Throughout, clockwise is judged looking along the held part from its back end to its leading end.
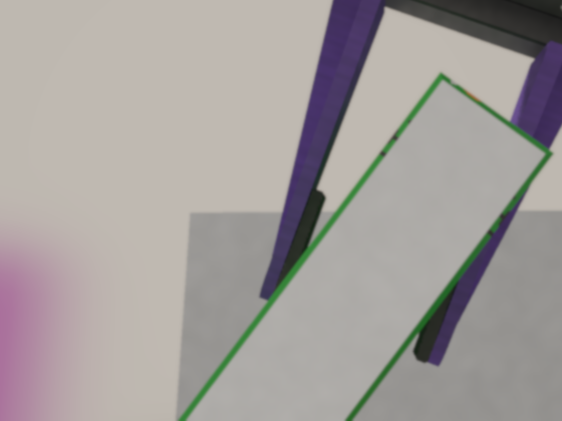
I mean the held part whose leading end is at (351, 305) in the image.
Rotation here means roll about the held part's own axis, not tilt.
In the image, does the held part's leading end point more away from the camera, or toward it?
Toward

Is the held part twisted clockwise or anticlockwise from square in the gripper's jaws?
Anticlockwise

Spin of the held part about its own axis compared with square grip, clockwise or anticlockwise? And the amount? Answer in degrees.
16.4° anticlockwise
